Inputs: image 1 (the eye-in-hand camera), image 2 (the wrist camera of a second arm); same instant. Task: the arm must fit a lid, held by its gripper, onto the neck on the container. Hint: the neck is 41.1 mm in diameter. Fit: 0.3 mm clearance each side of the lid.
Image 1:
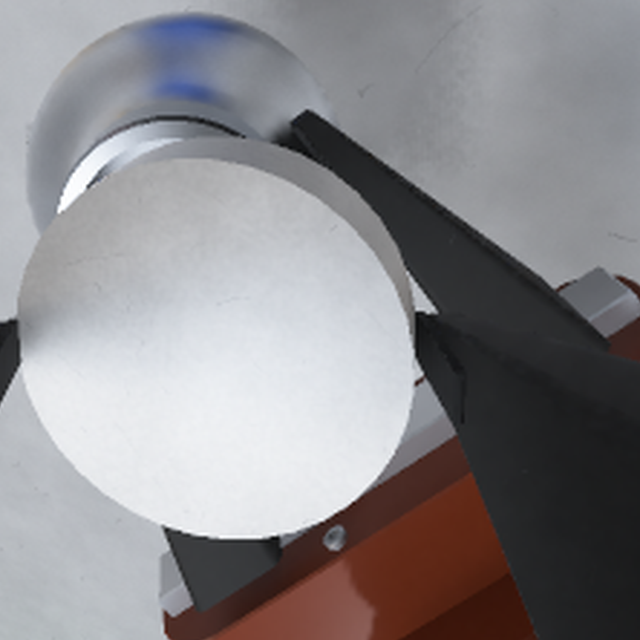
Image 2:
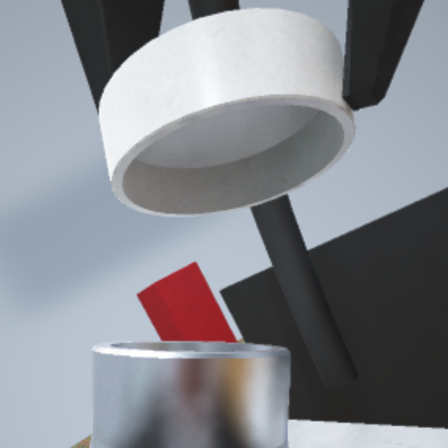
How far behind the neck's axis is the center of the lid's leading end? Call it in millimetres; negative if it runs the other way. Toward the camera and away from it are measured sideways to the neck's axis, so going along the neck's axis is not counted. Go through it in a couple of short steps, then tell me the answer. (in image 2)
Image 2: leading end at (230,171), neck at (191,345)
Image 1: leading end at (227,313), neck at (174,238)
Let g be the gap along the axis, d the offset away from image 2's camera, and s the offset to the right in image 2
s ≈ 7.0 mm
In image 2 it looks 33.2 mm out along the axis: 1.0 g + 0.06 d = 33.2
In image 1 it looks 8.1 mm across the axis (right is positive): -0.71 d + 0.7 s = 8.1
Solving: g = 33.5 mm, d = -4.5 mm
Final answer: -4.5
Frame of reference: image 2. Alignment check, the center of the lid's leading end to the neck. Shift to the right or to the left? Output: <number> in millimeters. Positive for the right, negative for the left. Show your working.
Leading end at (230,171), neck at (191,345)
Gap along the axis ≈ 33.5 mm
Pushed straight on, it lands at (225,347)
Its miss has a component of 34.5 px to the right
Scale that way ≈ 4.89 px/mm
Offset = 34.5 / 4.89 = 7.1 mm
Final answer: -7.1
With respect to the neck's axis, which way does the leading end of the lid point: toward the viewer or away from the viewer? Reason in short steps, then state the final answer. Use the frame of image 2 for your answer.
Leading end at (230,171)
10 mm back along its center line: (221,119)
If it were straight, that would be at (232,115)
The difference has a component of 2.6 px away from the viewer
At about 2.31 px/mm, that's 2.6 / 2.31 = 1.1 mm
Its tail end leans asin(1.1 / 10) = 6° that way, so its leading end points toward the viewer
Final answer: Toward
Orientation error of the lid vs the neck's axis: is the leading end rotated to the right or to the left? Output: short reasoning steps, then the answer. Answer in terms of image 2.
Leading end at (230,171)
10 mm back along its center line: (221,119)
If it were straight, that would be at (232,115)
The difference has a component of 10.6 px to the left
At about 5.3 px/mm, that's 10.6 / 5.3 = 2.0 mm
Its tail end leans asin(2.0 / 10) = 12° that way, so its leading end points to the right
Final answer: Right
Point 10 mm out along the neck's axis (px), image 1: (171,257)
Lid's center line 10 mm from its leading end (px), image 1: (208,347)
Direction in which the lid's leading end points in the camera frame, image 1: [0.27, -0.22, 0.94]
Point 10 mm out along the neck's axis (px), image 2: (192,297)
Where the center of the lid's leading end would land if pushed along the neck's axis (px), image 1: (225,236)
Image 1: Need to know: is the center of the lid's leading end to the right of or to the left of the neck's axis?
Right
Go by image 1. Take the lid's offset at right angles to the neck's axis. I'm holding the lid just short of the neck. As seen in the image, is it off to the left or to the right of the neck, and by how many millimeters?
To the right, 8.3 mm
